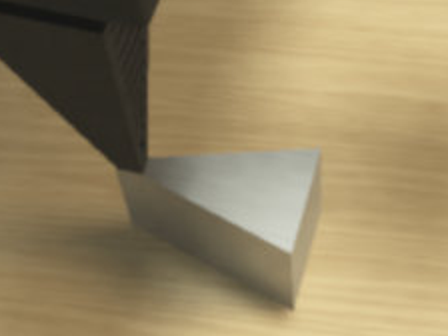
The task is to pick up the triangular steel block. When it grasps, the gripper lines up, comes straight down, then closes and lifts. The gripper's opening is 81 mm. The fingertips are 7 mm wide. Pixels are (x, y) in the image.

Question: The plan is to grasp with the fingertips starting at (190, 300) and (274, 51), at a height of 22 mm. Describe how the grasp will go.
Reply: It's held firmly, and lifts cleanly.
